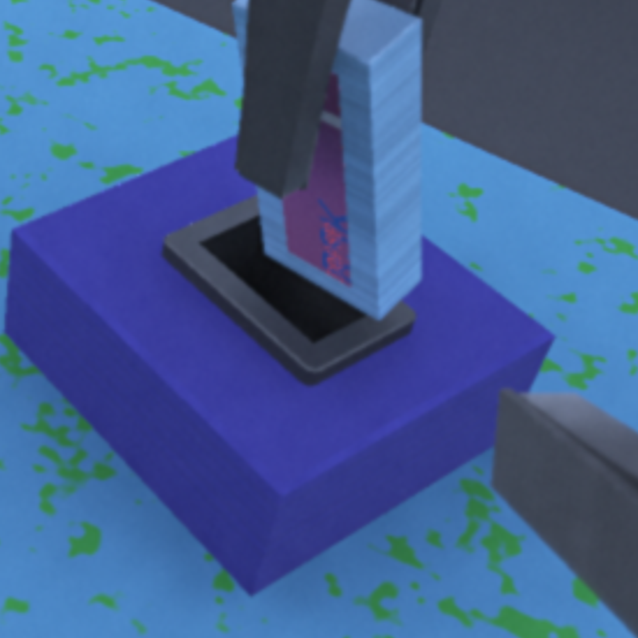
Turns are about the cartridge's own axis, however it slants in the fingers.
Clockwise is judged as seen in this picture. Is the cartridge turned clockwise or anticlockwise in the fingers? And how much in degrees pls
clockwise, 1°
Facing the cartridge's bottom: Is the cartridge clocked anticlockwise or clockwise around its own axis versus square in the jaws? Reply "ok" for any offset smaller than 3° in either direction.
ok
